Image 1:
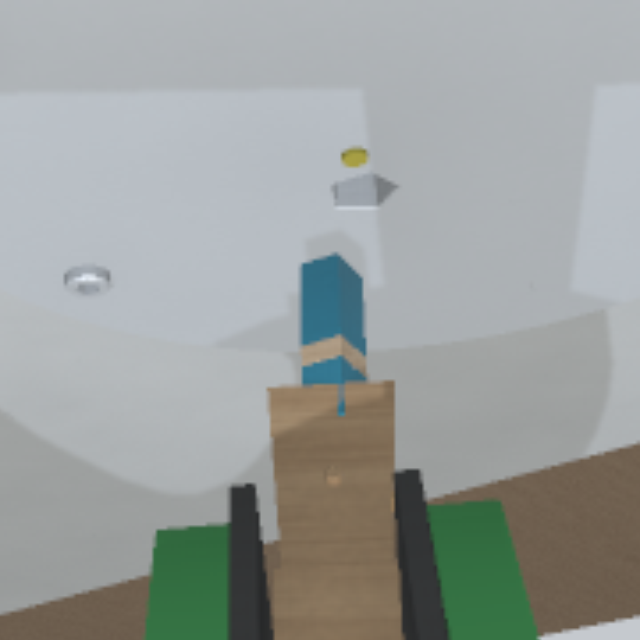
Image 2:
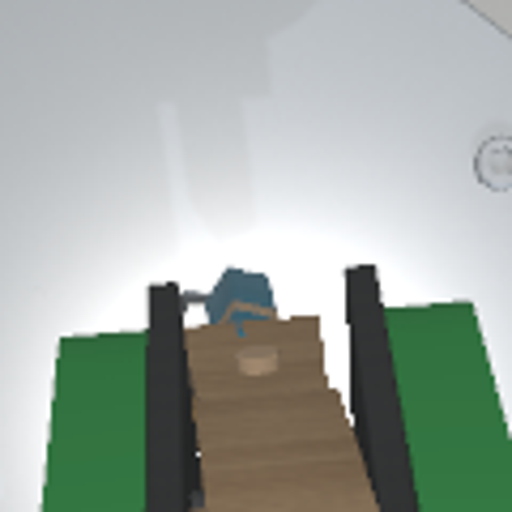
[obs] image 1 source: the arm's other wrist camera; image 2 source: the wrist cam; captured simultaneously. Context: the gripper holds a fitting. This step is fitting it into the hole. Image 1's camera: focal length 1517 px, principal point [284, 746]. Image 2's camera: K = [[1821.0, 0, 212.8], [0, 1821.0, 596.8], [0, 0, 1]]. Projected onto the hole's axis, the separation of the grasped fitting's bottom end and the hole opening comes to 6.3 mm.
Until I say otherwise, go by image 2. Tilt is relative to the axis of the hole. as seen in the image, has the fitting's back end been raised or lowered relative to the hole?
it's been lowered.
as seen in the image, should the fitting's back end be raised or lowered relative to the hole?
it should be raised.
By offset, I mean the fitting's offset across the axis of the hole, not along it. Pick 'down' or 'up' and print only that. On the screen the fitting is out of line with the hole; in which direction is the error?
up
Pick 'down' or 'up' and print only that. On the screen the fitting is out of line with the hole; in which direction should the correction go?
down
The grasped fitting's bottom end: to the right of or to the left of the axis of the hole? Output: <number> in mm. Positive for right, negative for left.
3.1
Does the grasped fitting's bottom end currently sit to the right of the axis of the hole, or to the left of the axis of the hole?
Right
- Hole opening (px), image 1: [363, 192]
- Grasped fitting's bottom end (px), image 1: [328, 277]
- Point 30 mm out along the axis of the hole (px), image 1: [392, 560]
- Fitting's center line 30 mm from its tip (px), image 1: [337, 585]
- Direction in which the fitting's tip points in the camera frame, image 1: [-0.01, -0.87, 0.50]
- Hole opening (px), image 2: [200, 323]
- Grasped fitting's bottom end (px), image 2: [240, 297]
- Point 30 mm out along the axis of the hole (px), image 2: [185, 290]
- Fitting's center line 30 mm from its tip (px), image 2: [269, 444]
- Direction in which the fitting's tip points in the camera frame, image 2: [-0.04, -0.44, 0.90]
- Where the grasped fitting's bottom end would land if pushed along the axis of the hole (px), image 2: [241, 304]
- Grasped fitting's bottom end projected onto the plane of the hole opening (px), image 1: [322, 203]
